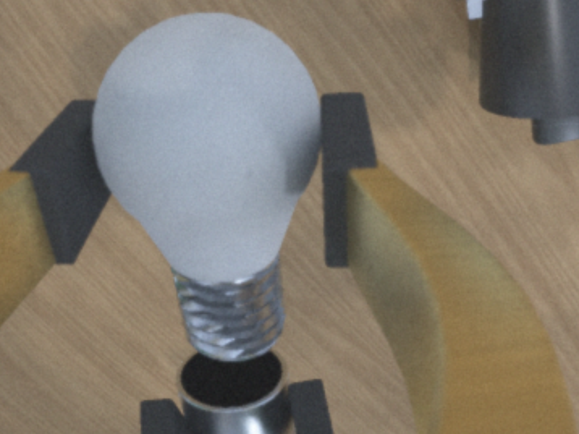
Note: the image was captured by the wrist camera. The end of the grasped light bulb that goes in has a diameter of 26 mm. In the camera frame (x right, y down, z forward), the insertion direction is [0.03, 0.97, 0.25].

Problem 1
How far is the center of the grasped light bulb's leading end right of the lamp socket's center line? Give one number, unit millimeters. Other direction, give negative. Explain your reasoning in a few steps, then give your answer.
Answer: Leading end at (235, 326), lamp socket at (231, 372)
Gap along the axis ≈ 15.3 mm
Pushed straight in, it lands at (242, 372)
Its miss has a component of 11.7 px right
Scale that way ≈ 3.76 px/mm
Offset = 11.7 / 3.76 = 3.1 mm
Answer: 3.1
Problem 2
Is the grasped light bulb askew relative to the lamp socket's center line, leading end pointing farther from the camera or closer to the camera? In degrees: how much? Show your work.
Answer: If it were straight, the grasped light bulb would be seen about 54° from end-on
It's seen about 46° from end-on
Its back end leans 54 - 46 = 8° closer to the camera, so its leading end points farther from the camera
Answer: farther, 8°
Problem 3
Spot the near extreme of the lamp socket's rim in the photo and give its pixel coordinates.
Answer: (236, 406)
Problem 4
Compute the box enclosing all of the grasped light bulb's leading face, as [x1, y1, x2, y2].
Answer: [189, 296, 282, 360]
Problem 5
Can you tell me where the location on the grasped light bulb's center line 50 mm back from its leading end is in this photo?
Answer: (210, 150)
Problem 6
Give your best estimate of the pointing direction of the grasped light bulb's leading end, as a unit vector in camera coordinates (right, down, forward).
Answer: [0.01, 0.92, 0.39]
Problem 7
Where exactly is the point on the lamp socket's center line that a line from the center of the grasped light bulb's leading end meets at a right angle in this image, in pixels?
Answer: (223, 327)
